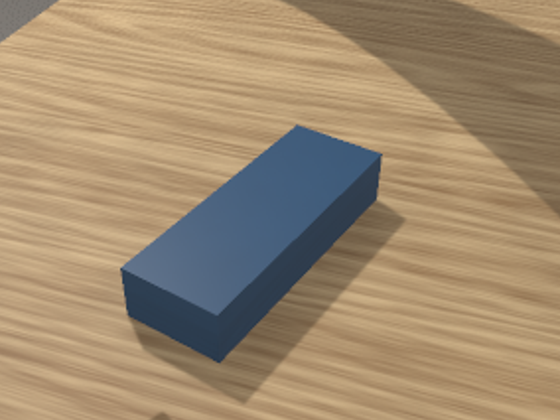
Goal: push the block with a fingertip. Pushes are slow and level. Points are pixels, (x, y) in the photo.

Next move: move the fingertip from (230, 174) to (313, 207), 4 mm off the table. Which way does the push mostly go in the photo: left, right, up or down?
right

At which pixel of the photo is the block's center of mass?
(263, 229)

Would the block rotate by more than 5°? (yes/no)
yes
